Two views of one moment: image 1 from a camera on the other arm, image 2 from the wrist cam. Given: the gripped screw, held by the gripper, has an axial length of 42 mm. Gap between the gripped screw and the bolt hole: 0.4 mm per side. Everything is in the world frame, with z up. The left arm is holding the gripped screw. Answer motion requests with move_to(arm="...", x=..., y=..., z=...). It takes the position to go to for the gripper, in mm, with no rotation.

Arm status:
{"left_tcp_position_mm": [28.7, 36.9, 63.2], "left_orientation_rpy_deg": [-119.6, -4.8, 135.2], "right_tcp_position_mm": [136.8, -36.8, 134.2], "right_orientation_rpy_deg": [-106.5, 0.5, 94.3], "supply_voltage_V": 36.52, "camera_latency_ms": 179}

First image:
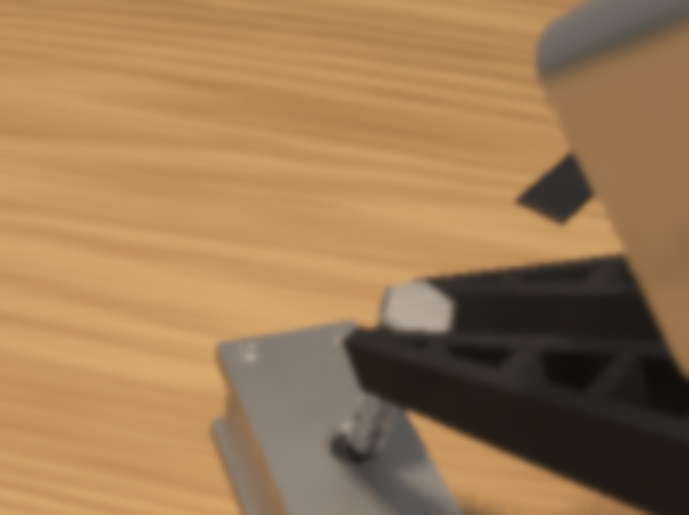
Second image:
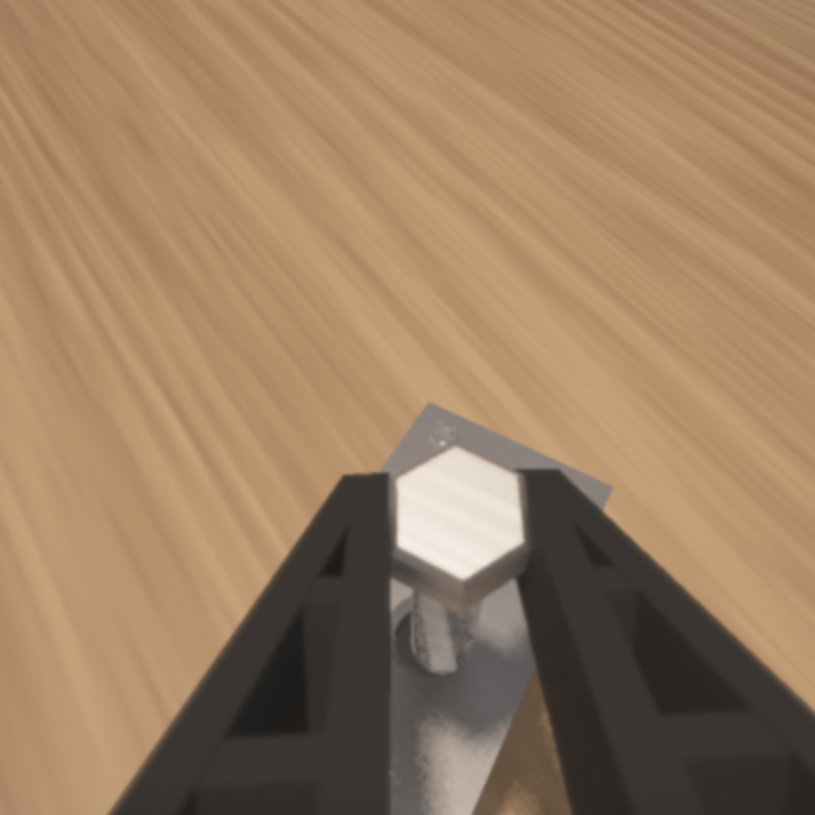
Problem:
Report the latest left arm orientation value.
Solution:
[-119.6, -4.8, 135.2]
